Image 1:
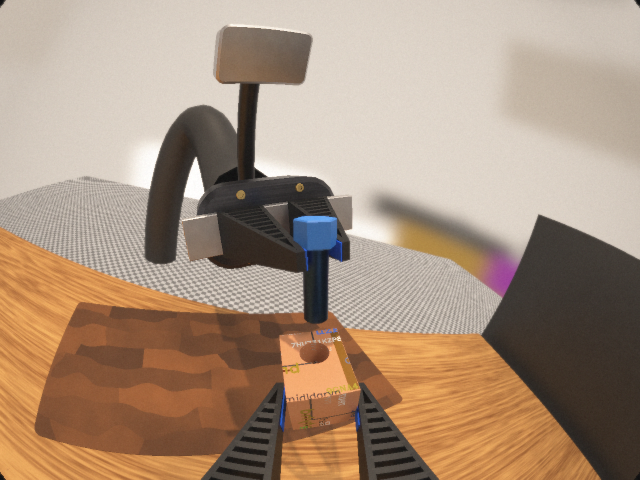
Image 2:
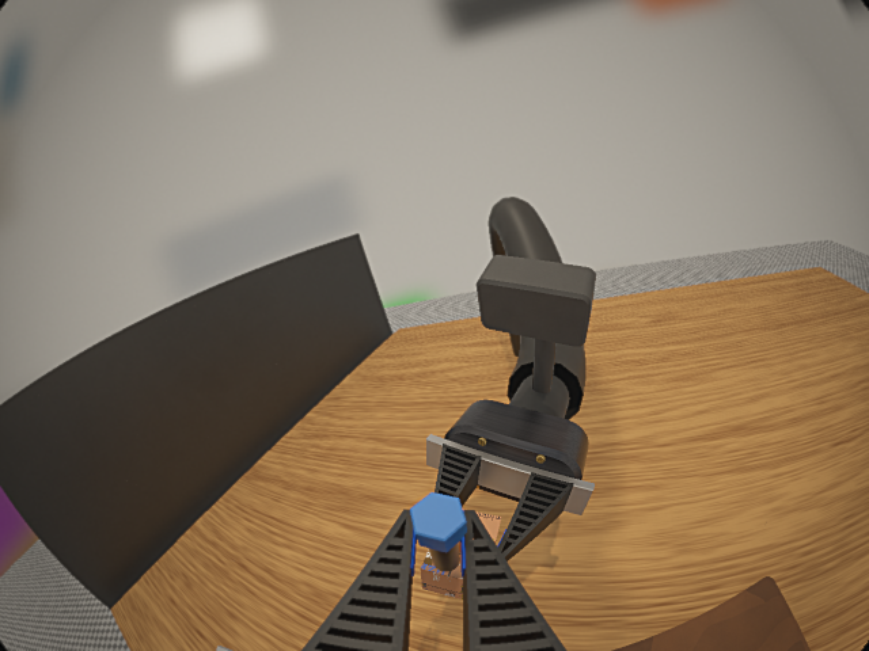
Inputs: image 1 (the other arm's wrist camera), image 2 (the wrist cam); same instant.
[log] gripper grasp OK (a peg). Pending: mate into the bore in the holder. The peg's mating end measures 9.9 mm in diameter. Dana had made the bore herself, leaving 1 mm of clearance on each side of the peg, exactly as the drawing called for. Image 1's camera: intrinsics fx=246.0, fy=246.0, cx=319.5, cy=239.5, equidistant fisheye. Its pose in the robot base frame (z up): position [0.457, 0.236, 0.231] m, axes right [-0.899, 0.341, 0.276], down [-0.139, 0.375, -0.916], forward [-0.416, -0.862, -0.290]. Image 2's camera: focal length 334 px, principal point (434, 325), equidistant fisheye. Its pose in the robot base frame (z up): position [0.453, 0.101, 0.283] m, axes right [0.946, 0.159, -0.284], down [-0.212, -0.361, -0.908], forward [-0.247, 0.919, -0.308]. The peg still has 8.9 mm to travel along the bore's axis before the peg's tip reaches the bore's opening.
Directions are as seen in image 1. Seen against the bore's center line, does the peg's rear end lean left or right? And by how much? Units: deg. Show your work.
Tip at (316, 319)
30 mm back along its center line: (315, 248)
If it were straight, that would be at (314, 252)
The difference has a component of 1.7 px right
At about 2.78 px/mm, that's 1.7 / 2.78 = 0.6 mm
Its rear end leans asin(0.6 / 30) = 1° that way, so its tip points left
Answer: 1 degree right
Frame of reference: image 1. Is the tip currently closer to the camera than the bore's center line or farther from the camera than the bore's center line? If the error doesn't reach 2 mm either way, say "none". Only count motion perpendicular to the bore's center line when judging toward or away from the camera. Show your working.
Image 1: tip at (316, 319), bore at (314, 352)
Image 2: tip at (446, 560), bore at (459, 550)
Let g be the gap along the axis, d the offset away from image 1's camera, and s the offset to the right in image 1
s ≈ 1.1 mm
In image 1 it looks 13.9 mm out along the axis: 0.67 g + 0.74 d - 0.01 s = 13.9
In image 2 it looks -4.5 mm out along the axis: 0.47 g - 0.84 d + 0.27 s = -4.5
Solving: g = 8.9 mm, d = 10.7 mm
Answer: Farther
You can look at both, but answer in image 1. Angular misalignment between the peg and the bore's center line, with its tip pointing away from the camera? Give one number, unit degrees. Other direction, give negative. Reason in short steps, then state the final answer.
If it were straight, the peg would be seen about 50° from end-on
It's seen about 59° from end-on
Its rear end leans 59 - 50 = 9° farther from the camera, so its tip points closer to the camera
Answer: -9
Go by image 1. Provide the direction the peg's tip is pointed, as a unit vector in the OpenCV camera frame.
[0.00, 0.98, 0.21]
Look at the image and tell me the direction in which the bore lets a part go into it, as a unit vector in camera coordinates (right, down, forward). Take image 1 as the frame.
[0.01, 0.93, 0.37]
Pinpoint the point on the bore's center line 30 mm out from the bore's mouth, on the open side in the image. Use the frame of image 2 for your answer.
(464, 511)
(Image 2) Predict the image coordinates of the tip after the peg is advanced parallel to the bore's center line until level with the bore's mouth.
(445, 569)
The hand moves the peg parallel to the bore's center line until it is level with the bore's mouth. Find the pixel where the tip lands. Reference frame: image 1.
(316, 334)
